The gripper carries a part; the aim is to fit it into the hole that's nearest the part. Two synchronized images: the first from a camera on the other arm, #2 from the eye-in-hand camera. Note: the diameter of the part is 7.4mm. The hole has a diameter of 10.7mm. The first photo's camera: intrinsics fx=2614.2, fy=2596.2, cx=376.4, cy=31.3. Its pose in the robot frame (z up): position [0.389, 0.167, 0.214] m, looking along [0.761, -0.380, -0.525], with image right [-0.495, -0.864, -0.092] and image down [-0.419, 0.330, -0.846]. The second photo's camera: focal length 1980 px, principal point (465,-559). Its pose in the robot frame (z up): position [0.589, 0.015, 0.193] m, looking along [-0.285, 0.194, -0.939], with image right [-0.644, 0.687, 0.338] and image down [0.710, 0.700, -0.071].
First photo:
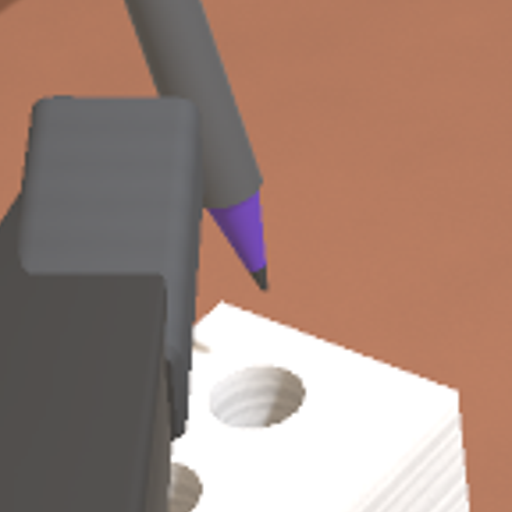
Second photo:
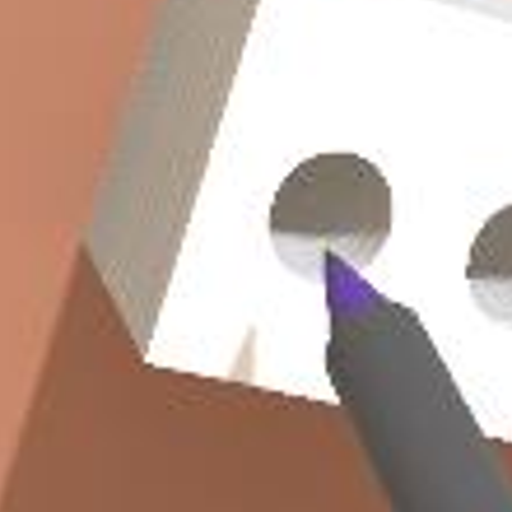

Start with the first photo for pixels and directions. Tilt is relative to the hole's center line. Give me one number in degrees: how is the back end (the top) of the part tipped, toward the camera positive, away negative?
-5°
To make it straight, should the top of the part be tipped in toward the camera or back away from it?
It should be tipped 5 degrees in toward the camera.
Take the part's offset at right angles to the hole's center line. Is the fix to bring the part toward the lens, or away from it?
Toward the lens, 2.9 mm.
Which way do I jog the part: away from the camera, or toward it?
toward
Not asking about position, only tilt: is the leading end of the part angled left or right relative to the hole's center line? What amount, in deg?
right, 9 degrees
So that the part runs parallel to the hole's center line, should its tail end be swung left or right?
right
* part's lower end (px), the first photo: (264,290)
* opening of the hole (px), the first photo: (256,396)
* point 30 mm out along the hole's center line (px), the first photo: (222,172)
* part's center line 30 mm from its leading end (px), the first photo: (181,54)
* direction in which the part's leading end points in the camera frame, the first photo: [0.26, 0.85, 0.45]
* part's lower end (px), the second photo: (327,254)
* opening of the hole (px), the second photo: (331,217)
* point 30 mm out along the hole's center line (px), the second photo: (452,348)
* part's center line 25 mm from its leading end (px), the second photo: (426,451)
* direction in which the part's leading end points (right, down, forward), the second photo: [-0.32, -0.12, 0.94]
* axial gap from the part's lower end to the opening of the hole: 12.0 mm
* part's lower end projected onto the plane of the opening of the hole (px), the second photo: (287,208)
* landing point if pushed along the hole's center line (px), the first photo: (277,376)
